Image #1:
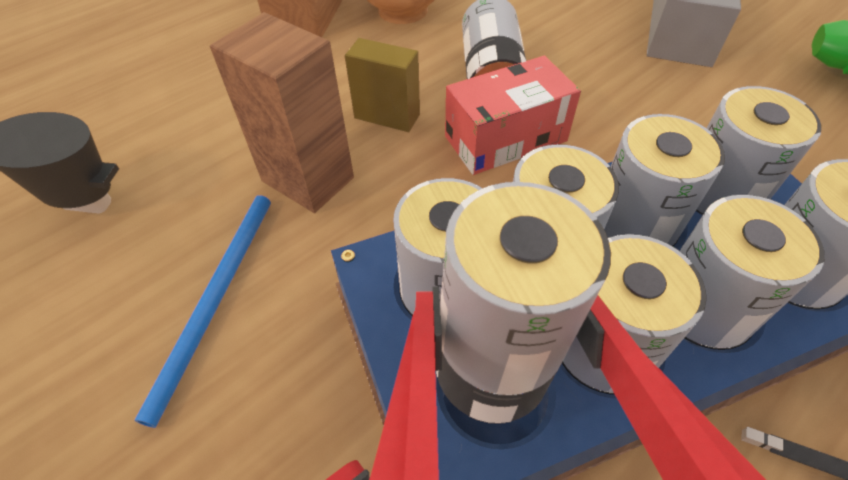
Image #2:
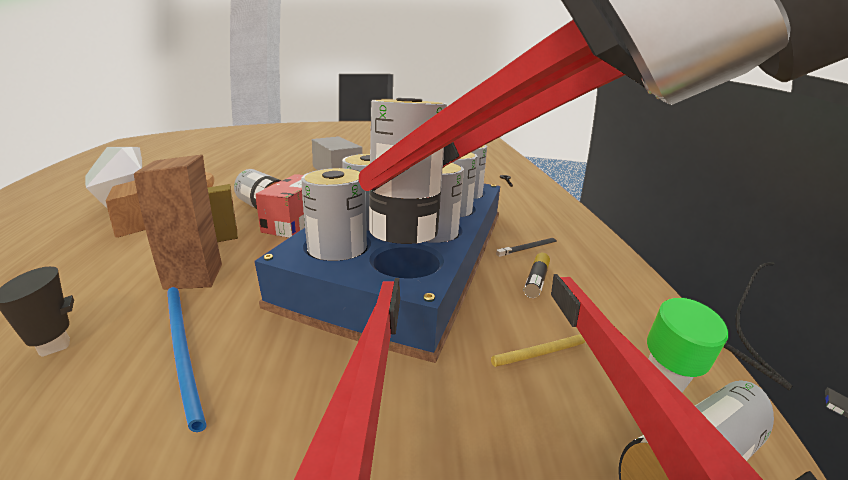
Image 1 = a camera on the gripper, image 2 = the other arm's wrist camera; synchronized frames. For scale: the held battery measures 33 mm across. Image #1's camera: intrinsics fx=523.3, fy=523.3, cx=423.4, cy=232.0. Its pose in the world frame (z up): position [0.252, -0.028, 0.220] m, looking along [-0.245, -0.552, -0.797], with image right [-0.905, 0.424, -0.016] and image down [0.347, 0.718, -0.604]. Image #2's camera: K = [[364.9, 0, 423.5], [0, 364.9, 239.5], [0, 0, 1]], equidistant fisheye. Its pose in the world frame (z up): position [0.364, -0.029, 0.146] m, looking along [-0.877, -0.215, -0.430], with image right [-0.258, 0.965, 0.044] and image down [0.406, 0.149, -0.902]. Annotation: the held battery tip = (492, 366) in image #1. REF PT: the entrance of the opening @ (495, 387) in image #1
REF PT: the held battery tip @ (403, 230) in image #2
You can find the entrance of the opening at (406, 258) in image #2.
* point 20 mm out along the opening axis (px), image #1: (502, 361)
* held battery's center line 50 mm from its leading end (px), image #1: (519, 271)
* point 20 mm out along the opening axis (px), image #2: (407, 222)
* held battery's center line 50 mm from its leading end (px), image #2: (408, 125)
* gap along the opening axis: 16.6 mm
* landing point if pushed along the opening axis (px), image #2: (403, 260)
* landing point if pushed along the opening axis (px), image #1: (487, 387)
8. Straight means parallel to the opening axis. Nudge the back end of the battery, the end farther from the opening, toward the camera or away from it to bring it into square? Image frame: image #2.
Toward the camera
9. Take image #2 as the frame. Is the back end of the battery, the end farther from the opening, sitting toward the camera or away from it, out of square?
Away from it
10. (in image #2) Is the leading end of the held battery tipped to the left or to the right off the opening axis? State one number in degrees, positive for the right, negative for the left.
-1
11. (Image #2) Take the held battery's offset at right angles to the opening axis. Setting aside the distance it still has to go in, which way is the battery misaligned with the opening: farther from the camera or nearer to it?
Nearer
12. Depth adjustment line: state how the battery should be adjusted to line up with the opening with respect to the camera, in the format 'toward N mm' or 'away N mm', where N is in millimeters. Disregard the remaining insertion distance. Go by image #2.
away 1.9 mm
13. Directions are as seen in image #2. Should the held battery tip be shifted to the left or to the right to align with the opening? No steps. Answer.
right
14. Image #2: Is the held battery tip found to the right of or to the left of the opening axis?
left
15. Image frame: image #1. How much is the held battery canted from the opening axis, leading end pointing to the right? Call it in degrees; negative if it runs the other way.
-1
